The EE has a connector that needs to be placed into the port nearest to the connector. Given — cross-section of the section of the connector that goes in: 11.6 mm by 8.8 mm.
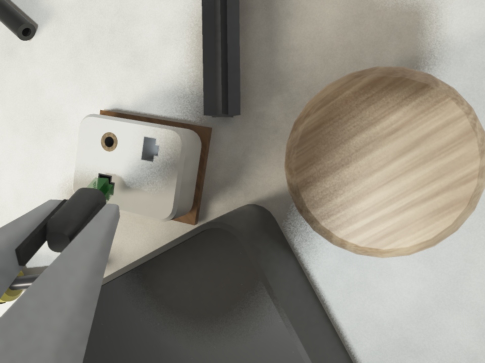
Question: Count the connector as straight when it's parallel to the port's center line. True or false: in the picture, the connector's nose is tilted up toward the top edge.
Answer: True
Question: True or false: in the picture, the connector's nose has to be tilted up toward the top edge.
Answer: False
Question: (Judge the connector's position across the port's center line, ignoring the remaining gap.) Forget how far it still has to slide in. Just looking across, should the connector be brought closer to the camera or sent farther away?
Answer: farther away
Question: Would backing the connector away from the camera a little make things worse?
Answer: No
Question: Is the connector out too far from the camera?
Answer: No
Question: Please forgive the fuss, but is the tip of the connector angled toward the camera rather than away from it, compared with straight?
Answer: No
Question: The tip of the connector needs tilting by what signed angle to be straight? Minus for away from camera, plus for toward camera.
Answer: +11°
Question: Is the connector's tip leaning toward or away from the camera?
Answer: It's leaning away from the camera.
